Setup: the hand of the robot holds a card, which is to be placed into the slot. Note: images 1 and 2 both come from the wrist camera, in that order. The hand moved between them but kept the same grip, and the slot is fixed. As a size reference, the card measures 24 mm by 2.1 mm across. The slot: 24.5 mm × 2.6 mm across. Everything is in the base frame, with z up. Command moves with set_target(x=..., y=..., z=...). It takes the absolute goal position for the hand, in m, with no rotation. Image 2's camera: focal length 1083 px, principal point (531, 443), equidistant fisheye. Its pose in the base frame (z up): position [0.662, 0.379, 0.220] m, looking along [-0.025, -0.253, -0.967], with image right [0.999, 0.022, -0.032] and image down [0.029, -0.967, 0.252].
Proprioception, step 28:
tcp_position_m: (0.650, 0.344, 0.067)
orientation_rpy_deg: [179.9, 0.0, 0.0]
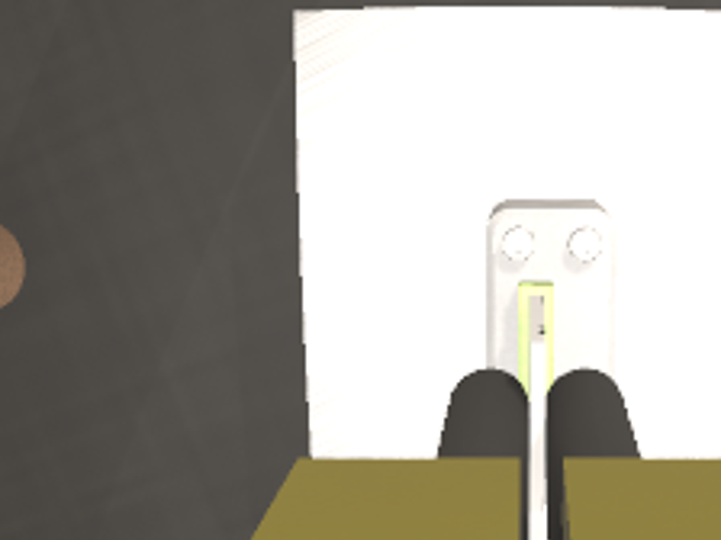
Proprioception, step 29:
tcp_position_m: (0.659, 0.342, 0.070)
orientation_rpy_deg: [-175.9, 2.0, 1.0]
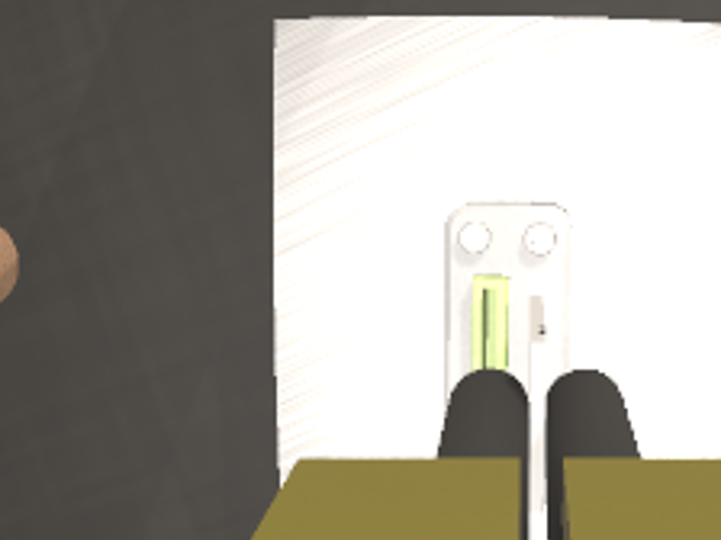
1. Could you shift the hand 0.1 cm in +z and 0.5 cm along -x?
set_target(x=0.654, y=0.342, z=0.071)
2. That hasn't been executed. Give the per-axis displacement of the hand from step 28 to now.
(0.009, -0.002, 0.003)
